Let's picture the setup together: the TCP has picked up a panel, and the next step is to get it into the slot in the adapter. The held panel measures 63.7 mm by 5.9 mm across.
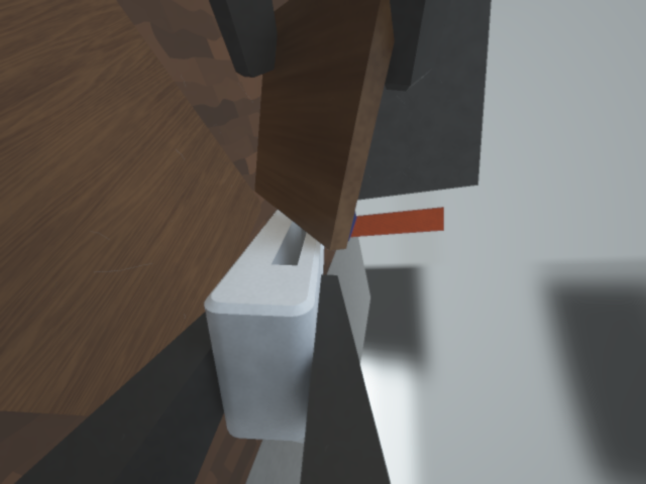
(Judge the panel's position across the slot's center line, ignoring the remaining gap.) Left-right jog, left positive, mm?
-4 mm

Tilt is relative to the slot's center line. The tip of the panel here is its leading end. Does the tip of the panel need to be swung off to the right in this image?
Yes.

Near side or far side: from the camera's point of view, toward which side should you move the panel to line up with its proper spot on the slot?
Near side
